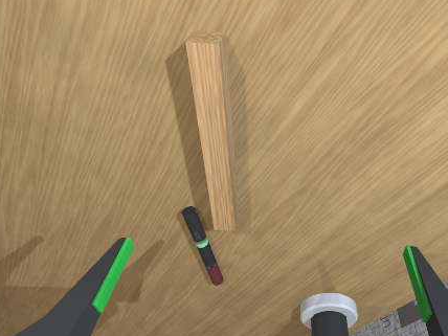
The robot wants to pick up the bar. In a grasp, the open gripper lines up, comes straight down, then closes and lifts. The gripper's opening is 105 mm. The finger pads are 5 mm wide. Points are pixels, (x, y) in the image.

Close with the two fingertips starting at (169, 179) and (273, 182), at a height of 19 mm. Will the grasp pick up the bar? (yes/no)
yes
